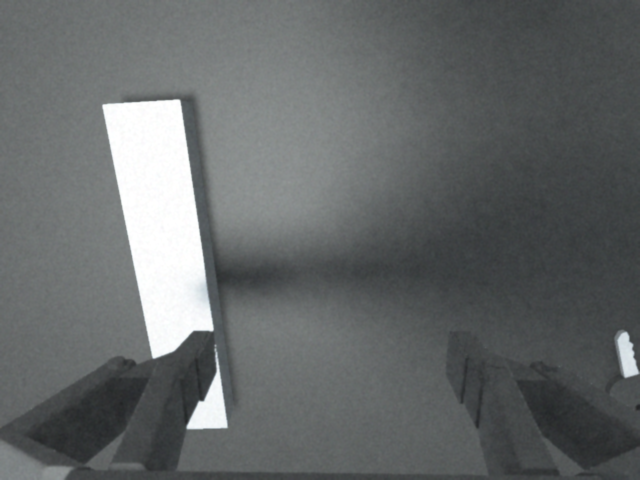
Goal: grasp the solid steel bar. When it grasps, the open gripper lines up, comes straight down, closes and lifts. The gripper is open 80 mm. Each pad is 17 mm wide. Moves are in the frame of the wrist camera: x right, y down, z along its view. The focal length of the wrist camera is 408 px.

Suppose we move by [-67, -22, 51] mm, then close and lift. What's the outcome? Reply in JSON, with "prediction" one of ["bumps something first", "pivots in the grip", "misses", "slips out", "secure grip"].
{"prediction": "secure grip"}

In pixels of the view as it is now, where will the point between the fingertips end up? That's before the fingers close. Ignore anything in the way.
[185, 276]

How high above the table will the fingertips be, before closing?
3 mm

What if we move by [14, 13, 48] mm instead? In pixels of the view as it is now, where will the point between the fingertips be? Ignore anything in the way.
[358, 351]

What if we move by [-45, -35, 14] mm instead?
[210, 250]

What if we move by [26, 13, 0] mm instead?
[404, 389]

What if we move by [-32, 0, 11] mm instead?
[245, 343]
